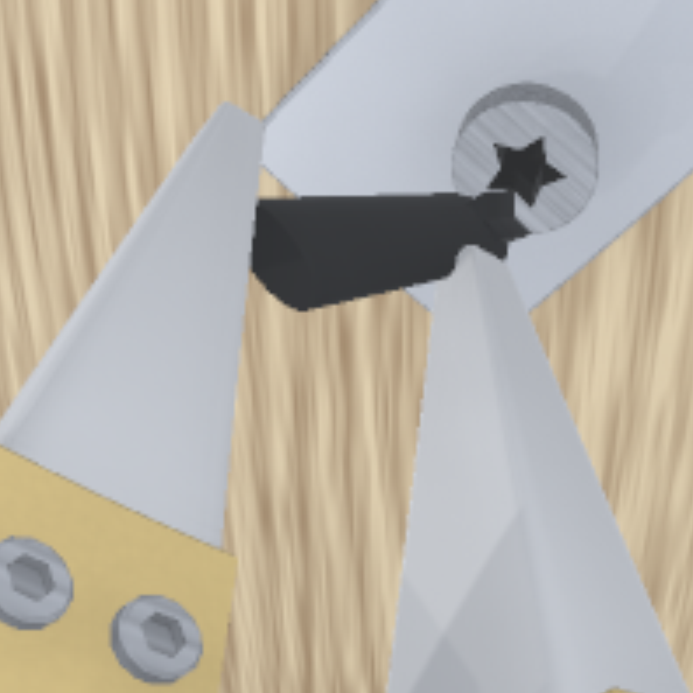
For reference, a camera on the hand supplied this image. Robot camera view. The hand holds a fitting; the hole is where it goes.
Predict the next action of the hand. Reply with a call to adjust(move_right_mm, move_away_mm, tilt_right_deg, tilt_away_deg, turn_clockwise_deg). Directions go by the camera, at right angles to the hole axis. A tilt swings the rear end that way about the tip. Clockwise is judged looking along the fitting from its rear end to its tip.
adjust(2.8, -3.4, 23, 21, 4)
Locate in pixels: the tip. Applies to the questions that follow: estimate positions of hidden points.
(496, 225)
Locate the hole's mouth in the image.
(524, 171)
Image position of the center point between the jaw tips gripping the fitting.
(355, 203)
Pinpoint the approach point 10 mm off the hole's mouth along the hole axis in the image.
(520, 201)
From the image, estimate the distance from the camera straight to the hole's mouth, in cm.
16.6 cm
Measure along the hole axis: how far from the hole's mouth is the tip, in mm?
11.6 mm
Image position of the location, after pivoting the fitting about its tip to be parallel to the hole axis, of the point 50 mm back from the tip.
(458, 452)
